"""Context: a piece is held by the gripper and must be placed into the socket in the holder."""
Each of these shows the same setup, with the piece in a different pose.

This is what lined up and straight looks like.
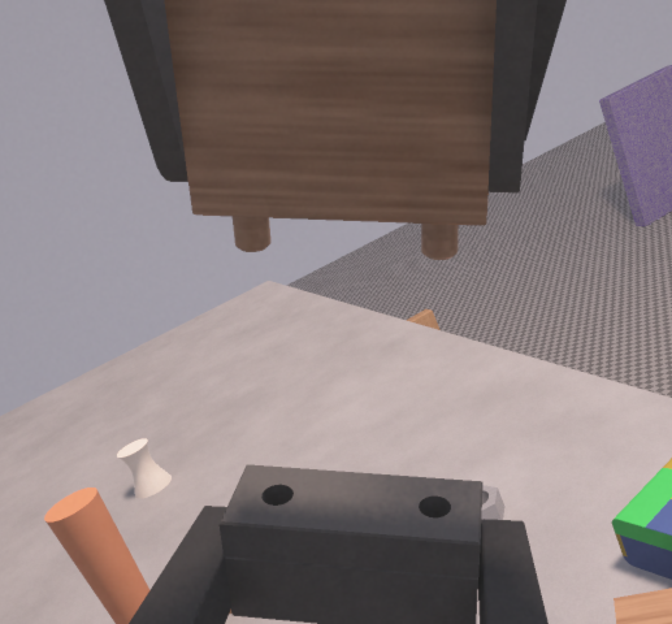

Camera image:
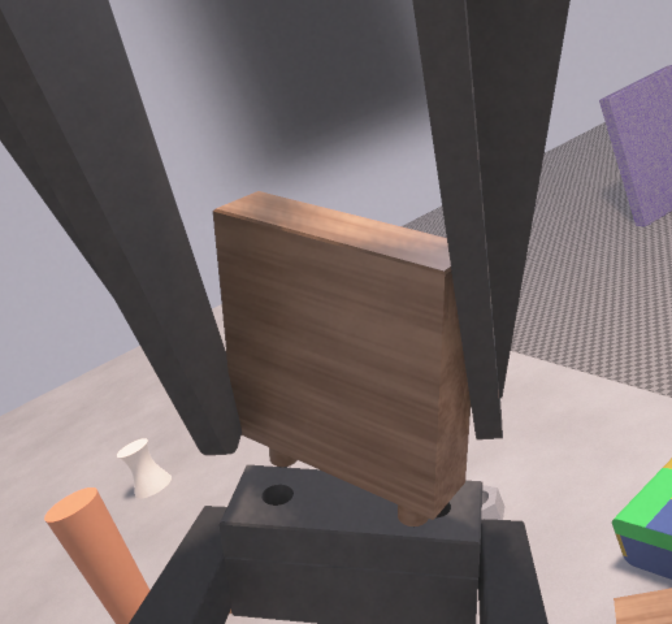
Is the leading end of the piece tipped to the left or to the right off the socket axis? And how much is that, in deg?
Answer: Left, 1.3 degrees

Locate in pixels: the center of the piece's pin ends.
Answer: [345, 487]

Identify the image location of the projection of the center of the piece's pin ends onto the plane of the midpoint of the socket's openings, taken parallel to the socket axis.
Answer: [346, 493]

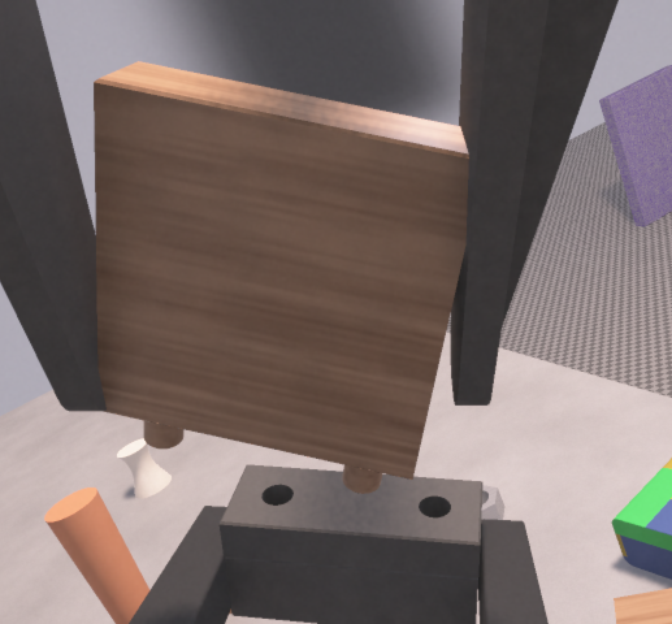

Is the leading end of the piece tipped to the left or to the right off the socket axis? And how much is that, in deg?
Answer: Left, 9.6 degrees

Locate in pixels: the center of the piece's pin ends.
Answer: [261, 461]

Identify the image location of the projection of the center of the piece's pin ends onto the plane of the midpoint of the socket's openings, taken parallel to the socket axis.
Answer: [275, 593]

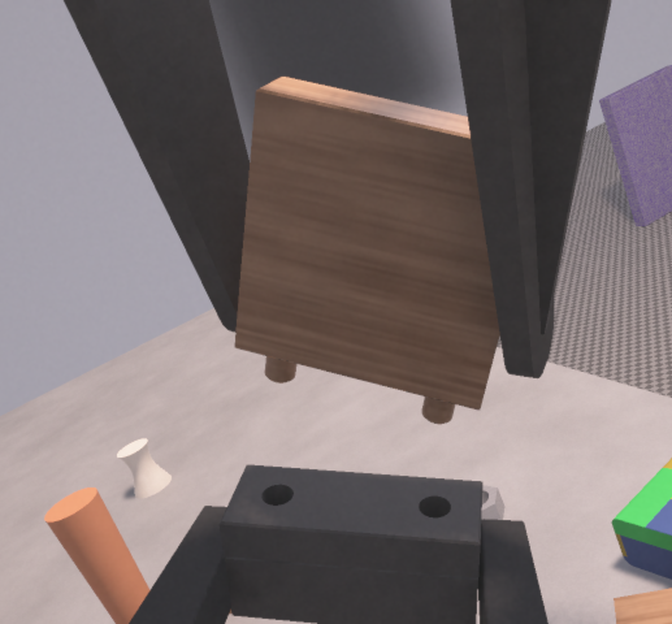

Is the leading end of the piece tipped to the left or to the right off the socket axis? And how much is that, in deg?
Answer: Left, 9.8 degrees

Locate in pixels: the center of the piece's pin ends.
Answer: [357, 396]

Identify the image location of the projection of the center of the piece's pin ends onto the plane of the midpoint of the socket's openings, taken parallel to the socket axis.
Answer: [360, 479]

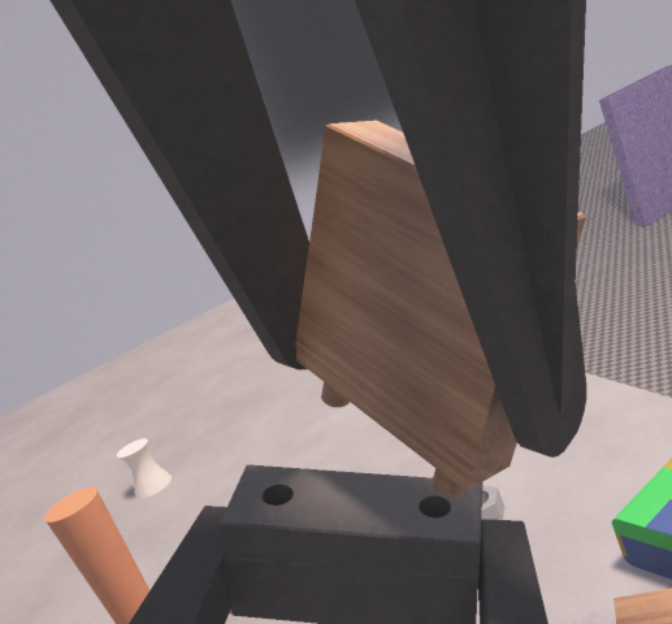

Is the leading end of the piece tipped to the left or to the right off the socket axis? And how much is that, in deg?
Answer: Left, 10.5 degrees

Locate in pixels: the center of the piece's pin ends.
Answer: [388, 442]

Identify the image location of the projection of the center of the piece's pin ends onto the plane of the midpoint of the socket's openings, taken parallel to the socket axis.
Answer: [388, 494]

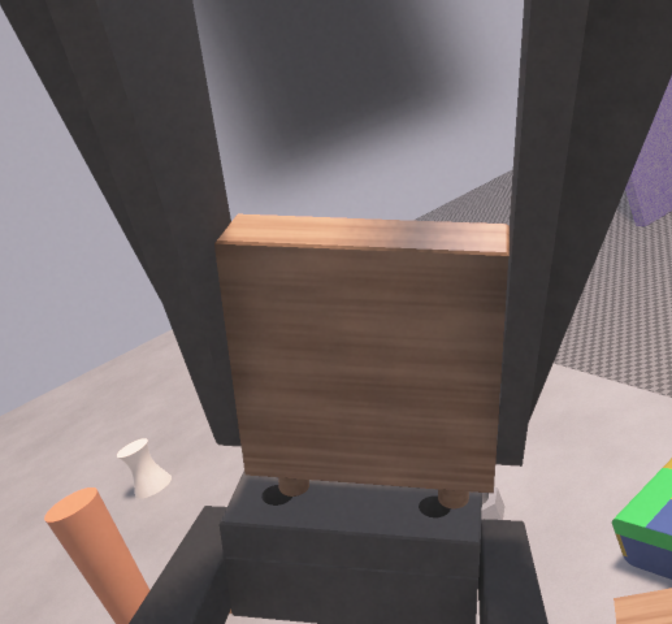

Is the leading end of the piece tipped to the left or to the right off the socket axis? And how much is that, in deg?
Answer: Right, 0.3 degrees

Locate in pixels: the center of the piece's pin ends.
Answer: [373, 494]

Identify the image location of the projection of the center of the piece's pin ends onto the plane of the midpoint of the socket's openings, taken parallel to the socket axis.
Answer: [373, 501]

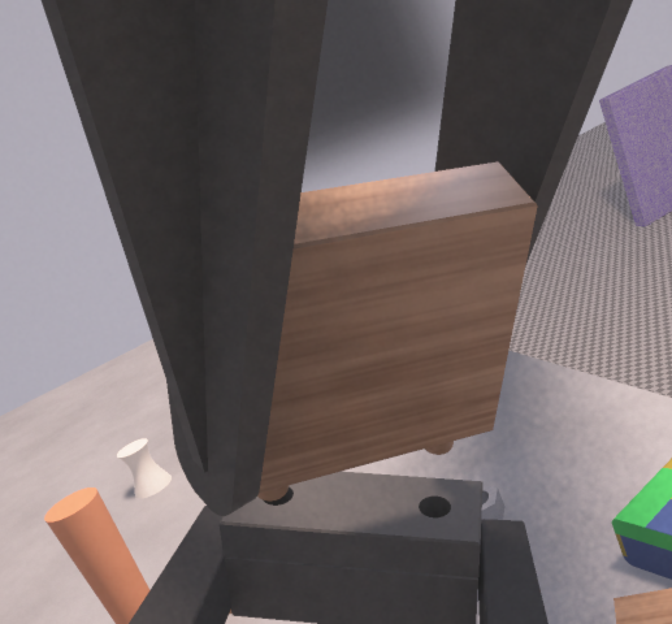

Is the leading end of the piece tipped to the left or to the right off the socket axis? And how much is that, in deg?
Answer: Left, 2.4 degrees

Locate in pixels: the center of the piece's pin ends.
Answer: [356, 465]

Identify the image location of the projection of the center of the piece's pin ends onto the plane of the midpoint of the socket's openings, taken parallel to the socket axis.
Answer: [359, 528]

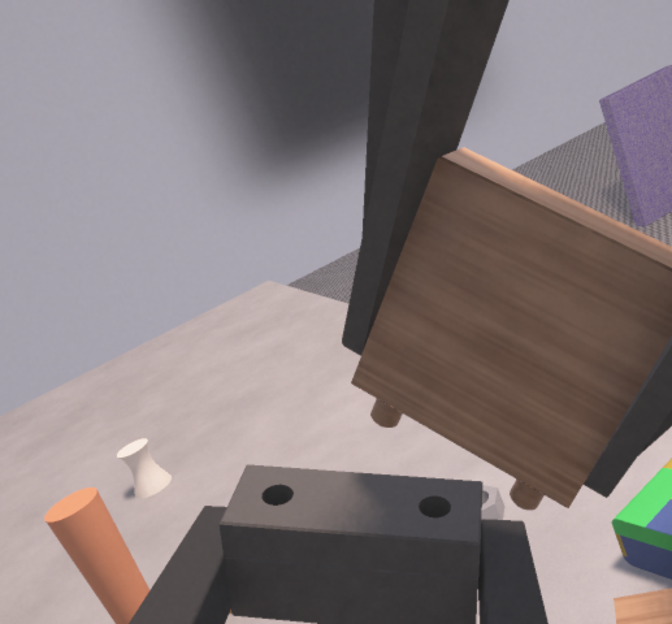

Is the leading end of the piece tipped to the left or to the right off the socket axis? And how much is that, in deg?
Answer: Left, 19.8 degrees

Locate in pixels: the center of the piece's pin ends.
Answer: [451, 459]

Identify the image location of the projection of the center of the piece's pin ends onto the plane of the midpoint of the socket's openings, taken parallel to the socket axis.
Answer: [450, 488]
